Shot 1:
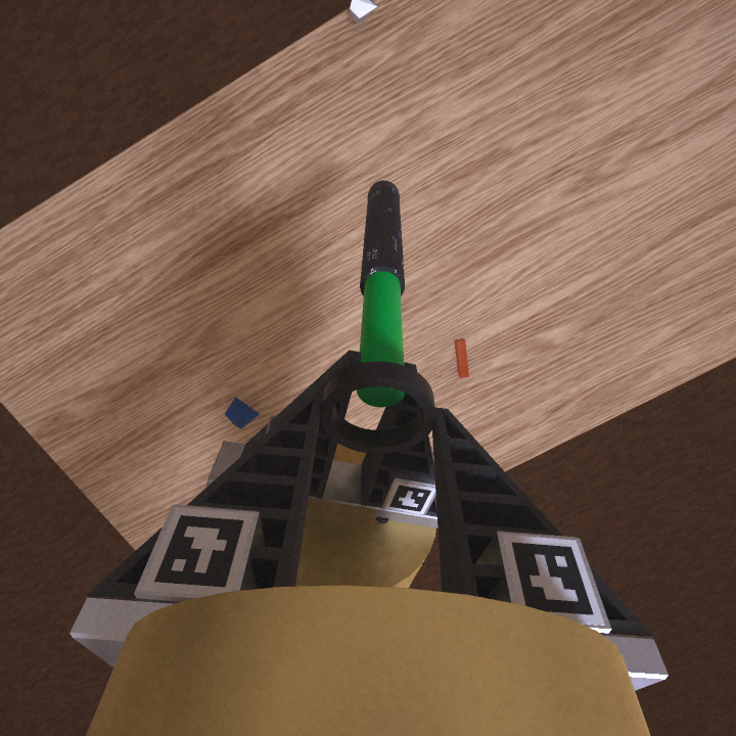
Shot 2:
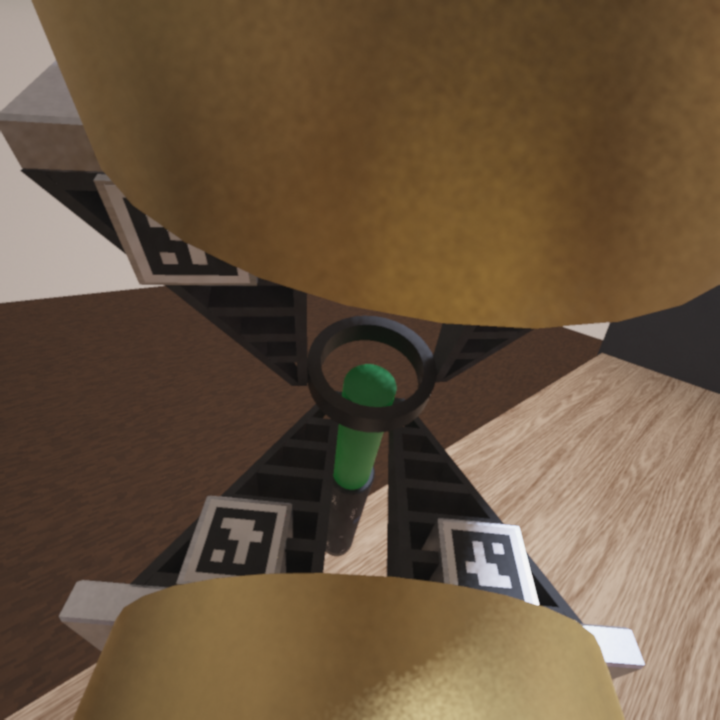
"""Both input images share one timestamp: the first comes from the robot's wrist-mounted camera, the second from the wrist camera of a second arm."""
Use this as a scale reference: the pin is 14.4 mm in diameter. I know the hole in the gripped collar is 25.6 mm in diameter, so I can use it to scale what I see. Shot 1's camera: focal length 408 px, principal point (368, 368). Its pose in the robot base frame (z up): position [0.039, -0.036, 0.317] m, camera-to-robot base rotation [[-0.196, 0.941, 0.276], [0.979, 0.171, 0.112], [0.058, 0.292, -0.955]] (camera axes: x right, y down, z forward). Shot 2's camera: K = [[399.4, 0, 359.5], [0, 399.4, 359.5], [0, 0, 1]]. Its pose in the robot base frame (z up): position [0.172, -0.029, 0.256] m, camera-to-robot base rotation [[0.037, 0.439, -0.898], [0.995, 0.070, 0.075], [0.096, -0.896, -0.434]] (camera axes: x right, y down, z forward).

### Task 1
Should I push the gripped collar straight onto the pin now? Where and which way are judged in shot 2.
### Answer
Yes. It's lined up and straight, so push it straight on.
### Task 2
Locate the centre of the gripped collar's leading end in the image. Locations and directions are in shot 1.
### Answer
(378, 402)
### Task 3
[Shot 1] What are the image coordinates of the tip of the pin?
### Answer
(380, 390)
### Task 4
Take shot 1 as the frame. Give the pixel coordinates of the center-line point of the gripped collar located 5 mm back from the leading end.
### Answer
(377, 415)
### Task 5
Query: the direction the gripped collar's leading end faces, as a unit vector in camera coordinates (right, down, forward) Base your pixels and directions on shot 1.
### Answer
[0.03, -0.67, 0.74]
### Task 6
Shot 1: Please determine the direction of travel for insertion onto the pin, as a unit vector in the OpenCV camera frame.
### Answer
[0.03, -0.67, 0.74]
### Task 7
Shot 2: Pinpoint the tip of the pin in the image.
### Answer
(370, 385)
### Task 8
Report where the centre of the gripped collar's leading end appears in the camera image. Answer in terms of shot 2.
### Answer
(369, 377)
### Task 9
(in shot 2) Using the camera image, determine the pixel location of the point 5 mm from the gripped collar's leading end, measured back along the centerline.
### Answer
(371, 366)
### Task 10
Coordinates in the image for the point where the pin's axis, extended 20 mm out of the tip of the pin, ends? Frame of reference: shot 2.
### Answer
(380, 336)
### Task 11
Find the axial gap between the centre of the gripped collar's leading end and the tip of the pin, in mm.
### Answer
4.2 mm
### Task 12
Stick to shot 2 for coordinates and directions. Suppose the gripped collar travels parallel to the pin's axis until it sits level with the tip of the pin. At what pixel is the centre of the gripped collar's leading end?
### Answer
(367, 386)
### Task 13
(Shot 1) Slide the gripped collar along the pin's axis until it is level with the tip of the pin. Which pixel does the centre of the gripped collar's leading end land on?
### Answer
(378, 391)
